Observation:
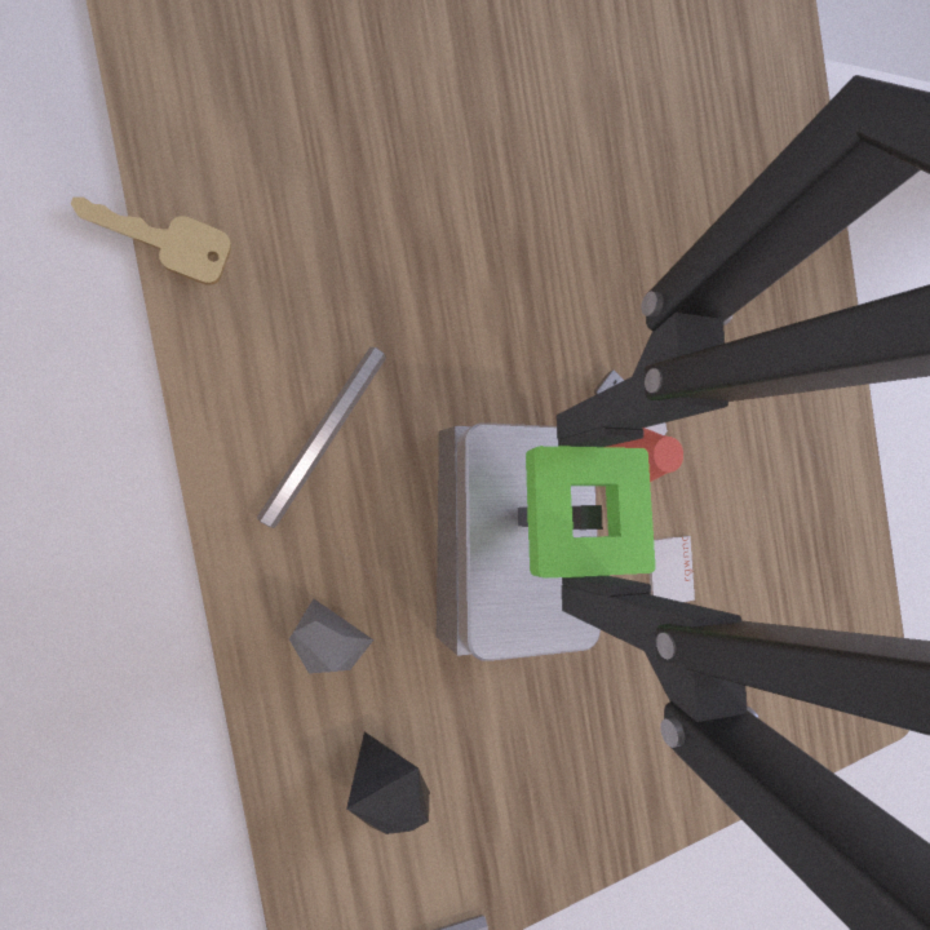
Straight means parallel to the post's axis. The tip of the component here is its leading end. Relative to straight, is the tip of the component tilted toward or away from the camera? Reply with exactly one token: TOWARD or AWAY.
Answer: AWAY
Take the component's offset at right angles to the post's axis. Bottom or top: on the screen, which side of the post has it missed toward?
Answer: top
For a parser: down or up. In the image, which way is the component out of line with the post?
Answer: up
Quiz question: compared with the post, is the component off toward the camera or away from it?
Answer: Toward it
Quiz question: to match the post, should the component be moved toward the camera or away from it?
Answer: Away from it
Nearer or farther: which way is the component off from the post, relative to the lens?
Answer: Nearer
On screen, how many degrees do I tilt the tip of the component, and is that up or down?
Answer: 2°, up
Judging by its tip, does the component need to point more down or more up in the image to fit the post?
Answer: up
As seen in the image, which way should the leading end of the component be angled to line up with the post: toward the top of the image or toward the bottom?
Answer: top
